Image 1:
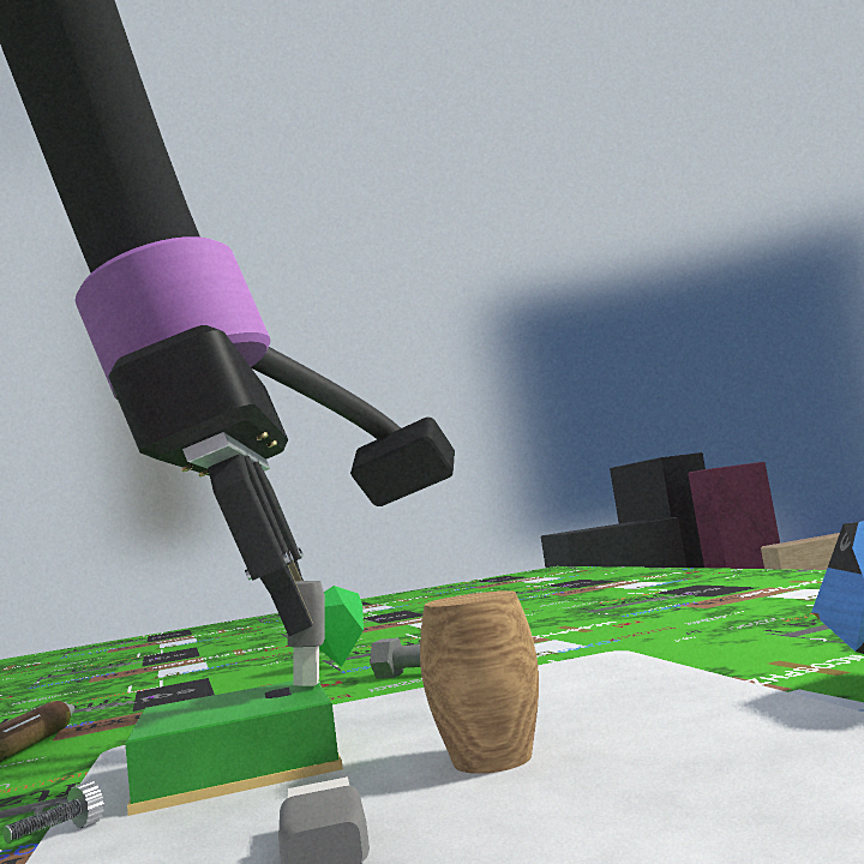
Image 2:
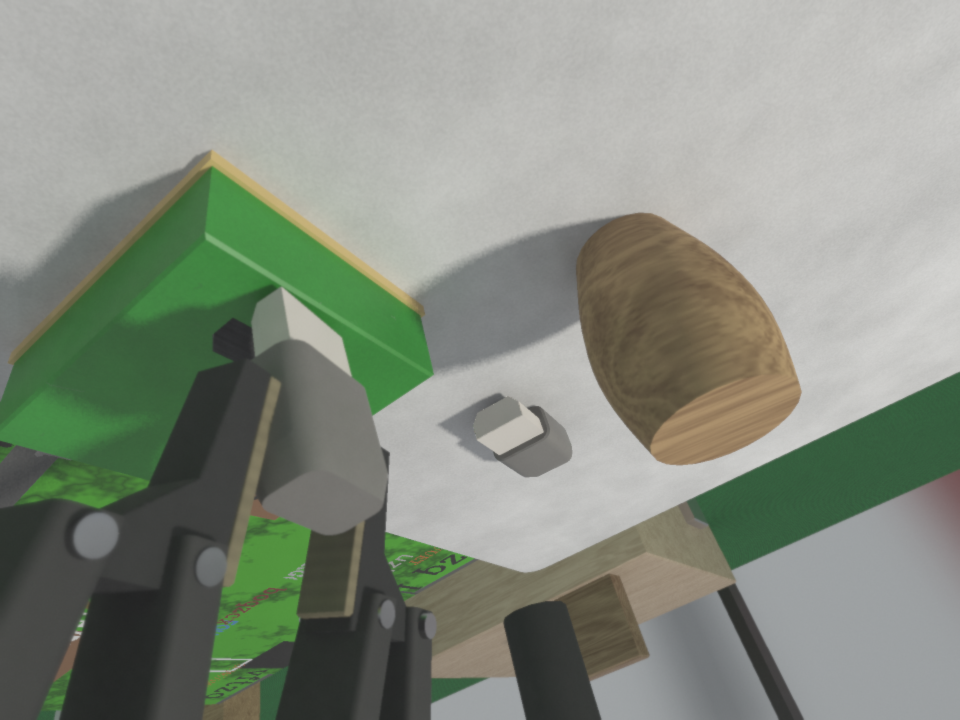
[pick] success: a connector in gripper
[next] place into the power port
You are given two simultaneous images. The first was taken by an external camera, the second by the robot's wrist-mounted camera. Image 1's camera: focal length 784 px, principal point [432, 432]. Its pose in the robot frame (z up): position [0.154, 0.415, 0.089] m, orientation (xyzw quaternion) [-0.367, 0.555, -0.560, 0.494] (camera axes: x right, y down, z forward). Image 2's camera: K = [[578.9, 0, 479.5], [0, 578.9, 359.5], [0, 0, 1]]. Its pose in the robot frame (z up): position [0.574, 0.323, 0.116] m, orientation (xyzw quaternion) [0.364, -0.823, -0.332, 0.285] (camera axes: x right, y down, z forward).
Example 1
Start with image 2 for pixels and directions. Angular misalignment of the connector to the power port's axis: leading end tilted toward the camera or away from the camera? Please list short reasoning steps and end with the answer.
If it were straight, the connector would be seen about 46° from end-on
It's seen about 42° from end-on
Its rear end leans 46 - 42 = 4° toward the camera, so its leading end points away from the camera
Answer: Away
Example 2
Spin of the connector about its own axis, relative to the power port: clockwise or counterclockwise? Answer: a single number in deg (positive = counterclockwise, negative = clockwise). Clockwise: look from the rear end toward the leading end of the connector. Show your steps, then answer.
Across its leading end, its midline runs from [274, 338] to [313, 312]
Matched to the power port, that would run from [277, 340] to [310, 310]
So it's rolled about 10° clockwise
Answer: -10
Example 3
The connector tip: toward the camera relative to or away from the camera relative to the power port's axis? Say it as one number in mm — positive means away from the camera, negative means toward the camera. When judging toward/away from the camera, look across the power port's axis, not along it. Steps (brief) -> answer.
Image 2: leading end at [293, 325], power port at [256, 351]
Image 1: leading end at [306, 682], power port at [277, 693]
Let g be the gap along the axis, d the offset away from image 2's camera, and s the offset to the right in image 2
s ≈ 7.5 mm
In image 2 it looks -5.5 mm out along the axis: 0.74 g + 0.67 d - 0.02 s = -5.5
In image 1 it looks 2.4 mm out along the axis: 0.98 g - 0.11 d - 0.13 s = 2.4
Solving: g = 2.3 mm, d = -10.5 mm
Answer: -10.5
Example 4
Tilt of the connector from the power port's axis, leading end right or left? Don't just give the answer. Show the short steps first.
Leading end at [293, 325]
30 mm back along its center line: [314, 439]
If it were straight, that would be at [298, 448]
The difference has a component of 15.3 px right
At about 5.97 px/mm, that's 15.3 / 5.97 = 2.6 mm
Its rear end leans asin(2.6 / 30) = 5° that way, so its leading end points left
Answer: Left
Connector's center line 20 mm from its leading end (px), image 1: [306, 635]
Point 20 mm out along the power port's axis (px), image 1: [272, 646]
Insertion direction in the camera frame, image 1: [0.14, 0.98, -0.11]
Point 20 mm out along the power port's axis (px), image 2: [255, 427]
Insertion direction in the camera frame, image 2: [-0.23, -0.75, 0.62]
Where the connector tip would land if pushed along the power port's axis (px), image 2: [293, 318]
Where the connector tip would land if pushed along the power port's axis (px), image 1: [307, 687]
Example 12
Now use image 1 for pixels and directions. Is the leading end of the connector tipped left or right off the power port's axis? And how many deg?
6 deg left
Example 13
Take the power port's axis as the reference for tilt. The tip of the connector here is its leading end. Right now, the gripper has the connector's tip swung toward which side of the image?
Left
